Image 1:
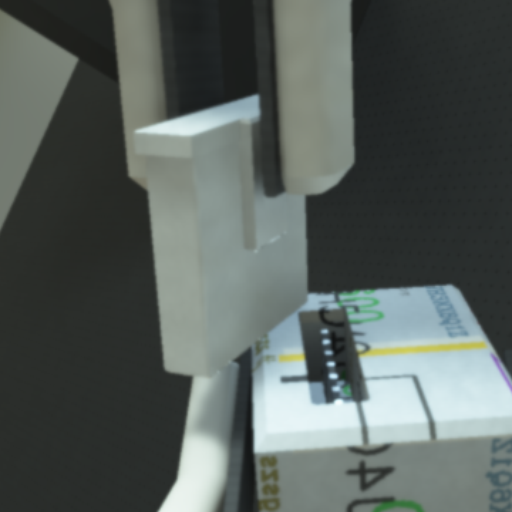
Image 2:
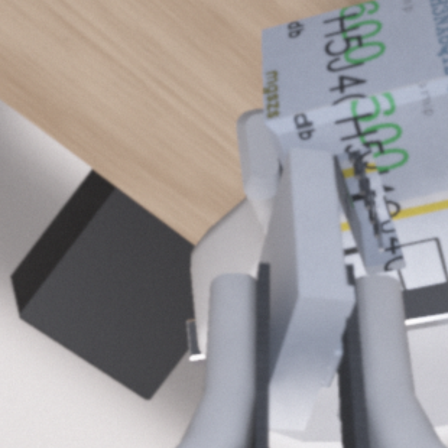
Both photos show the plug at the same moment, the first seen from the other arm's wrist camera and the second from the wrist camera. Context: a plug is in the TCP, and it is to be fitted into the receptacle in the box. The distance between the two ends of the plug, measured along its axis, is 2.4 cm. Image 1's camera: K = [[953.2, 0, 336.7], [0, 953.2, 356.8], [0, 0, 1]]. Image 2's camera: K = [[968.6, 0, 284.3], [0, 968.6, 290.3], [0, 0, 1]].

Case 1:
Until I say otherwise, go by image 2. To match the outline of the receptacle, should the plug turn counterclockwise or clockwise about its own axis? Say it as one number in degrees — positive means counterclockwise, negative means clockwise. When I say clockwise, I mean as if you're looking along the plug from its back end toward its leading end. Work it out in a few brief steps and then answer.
Across its leading end, its midline runs from (270, 214) to (312, 219)
Matched to the receptacle, that would run from (271, 222) to (311, 212)
So it's rolled about 28° clockwise
Final answer: 28

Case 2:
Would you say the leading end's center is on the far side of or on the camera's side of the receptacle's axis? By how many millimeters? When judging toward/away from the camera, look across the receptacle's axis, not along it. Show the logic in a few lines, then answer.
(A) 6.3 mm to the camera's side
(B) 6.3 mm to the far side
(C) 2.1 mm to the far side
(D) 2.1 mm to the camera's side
Image 2: leading end at (291, 217), receptacle at (368, 216)
Image 1: leading end at (242, 334), receptacle at (330, 351)
Let g be the gap along the axis, d the offset away from image 2's camera, and s the offset to the right in image 2
s ≈ -10.0 mm
In image 2 it looks -1.1 mm out along the axis: 0.74 g + 0.67 d + 0.04 s = -1.1
In image 1 it looks 2.2 mm out along the axis: 0.91 g - 0.41 d - 0.05 s = 2.2
Solving: g = 0.9 mm, d = -2.1 mm
Final answer: D

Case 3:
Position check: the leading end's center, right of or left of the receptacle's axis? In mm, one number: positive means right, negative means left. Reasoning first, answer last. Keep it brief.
Leading end at (291, 217), receptacle at (368, 216)
Gap along the axis ≈ 0.9 mm
Pushed straight in, it lands at (291, 211)
Its miss has a component of 76.6 px left
Scale that way ≈ 7.65 px/mm
Offset = 76.6 / 7.65 = 10.0 mm
Final answer: -10.0

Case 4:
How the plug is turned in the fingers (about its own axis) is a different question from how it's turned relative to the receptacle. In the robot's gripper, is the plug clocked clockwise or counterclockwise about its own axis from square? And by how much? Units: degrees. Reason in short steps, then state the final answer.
Across its leading end, its midline runs from (270, 214) to (312, 219)
Square in the fingers, that would run from (270, 217) to (312, 216)
So it's rolled about 10° clockwise
Final answer: Clockwise, 10°

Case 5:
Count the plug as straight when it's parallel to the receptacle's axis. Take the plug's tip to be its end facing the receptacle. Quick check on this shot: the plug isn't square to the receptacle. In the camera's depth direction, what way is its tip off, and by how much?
Away from the camera, 2°
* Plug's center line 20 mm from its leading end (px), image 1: (232, 153)
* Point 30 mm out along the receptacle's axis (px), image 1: (319, 63)
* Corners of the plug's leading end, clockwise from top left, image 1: (162, 372), (268, 297), (309, 302), (210, 380)
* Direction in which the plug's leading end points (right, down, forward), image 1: [0.01, 0.92, 0.39]
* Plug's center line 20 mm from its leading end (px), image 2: (299, 340)
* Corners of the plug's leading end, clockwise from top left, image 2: (289, 145), (333, 150), (293, 279), (254, 275)
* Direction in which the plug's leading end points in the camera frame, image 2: [-0.04, -0.76, 0.64]
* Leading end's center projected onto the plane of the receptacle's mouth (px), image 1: (243, 342)
